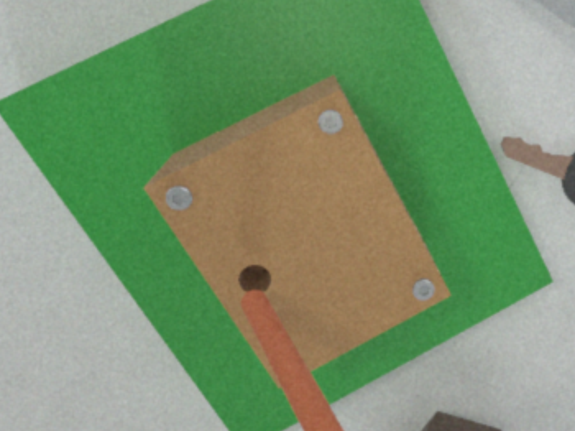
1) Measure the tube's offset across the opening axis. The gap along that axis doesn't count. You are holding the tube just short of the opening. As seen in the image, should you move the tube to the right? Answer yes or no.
No
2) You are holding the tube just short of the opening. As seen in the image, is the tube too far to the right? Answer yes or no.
Yes
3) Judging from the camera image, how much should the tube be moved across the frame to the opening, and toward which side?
1 mm toward the left
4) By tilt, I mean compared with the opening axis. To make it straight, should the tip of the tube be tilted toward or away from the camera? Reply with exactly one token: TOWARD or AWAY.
AWAY
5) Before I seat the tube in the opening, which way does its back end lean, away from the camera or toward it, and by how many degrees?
Away from the camera, by 2 degrees.
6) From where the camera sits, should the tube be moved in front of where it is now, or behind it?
in front
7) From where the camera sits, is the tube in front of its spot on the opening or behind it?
behind
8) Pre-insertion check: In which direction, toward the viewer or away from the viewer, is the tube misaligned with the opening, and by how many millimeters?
Away from the viewer, 3 mm
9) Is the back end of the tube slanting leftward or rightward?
It slants rightward.
